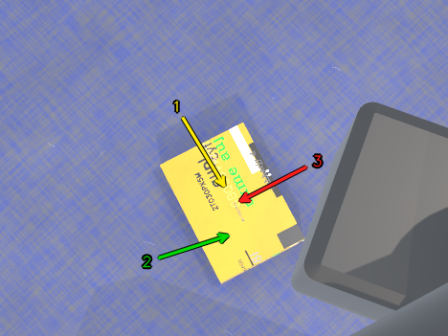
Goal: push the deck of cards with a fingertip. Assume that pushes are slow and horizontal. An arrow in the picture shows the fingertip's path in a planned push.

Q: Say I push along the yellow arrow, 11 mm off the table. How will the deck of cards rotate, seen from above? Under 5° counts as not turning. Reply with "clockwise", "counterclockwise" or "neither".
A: neither

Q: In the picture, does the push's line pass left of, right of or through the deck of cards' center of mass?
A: Through it

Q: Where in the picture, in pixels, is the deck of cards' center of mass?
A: (232, 203)

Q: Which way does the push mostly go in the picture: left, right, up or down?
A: down
